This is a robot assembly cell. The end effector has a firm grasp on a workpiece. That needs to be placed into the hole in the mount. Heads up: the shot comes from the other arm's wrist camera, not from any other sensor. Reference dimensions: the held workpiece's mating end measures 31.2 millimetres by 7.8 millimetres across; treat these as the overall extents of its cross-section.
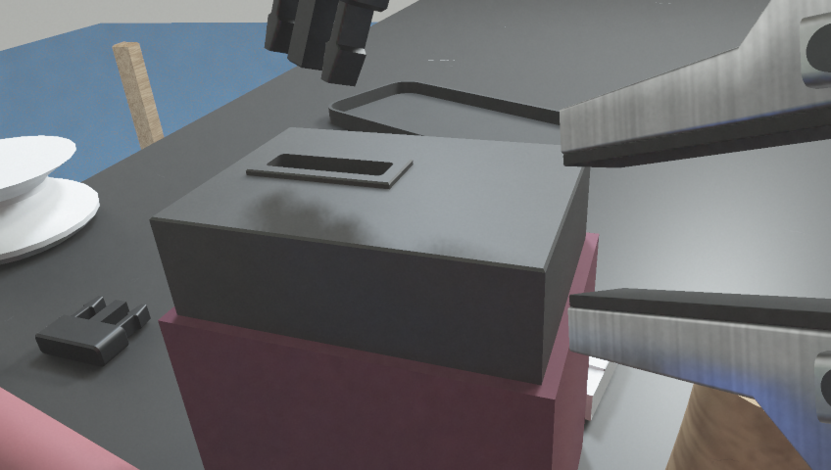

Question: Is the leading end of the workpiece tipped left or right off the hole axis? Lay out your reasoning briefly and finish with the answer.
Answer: Leading end at [307, 66]
10 mm back along its center line: [317, 22]
If it were straight, that would be at [301, 21]
The difference has a component of 15.8 px right
At about 4.47 px/mm, that's 15.8 / 4.47 = 3.5 mm
Its upper end leans asin(3.5 / 10) = 20° that way, so its leading end points left
Final answer: left
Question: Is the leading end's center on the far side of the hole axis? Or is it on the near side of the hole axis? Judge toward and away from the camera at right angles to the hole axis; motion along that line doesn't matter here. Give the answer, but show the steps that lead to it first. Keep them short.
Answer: Leading end at [307, 66], hole at [328, 164]
Gap along the axis ≈ 23.2 mm
Pushed straight in, it lands at [321, 159]
Its miss has a component of 5.7 px to the far side
Scale that way ≈ 1.48 px/mm
Offset = 5.7 / 1.48 = 3.9 mm
Final answer: far side
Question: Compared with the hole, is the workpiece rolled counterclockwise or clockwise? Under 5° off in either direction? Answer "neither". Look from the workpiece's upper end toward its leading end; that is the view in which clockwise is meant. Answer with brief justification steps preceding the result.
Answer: Across its leading end, its midline runs from [293, 64] to [321, 68]
Matched to the hole, that would run from [299, 66] to [315, 65]
So it's rolled about 28° clockwise
Final answer: clockwise
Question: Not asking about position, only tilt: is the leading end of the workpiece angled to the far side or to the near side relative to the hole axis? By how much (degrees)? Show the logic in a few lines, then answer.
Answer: If it were straight, the workpiece would be seen about 77° from end-on
It's seen about 80° from end-on
Its upper end leans 80 - 77 = 3° to the far side, so its leading end points to the near side
Final answer: 3° to the near side
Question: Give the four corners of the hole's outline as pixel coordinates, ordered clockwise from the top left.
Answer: [264, 165], [281, 153], [395, 162], [381, 176]
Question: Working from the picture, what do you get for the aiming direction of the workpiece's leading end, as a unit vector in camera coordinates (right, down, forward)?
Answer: [-0.28, 0.89, 0.36]
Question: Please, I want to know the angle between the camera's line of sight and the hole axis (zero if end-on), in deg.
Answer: 69
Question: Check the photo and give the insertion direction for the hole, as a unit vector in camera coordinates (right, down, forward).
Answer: [0.07, 0.88, 0.48]
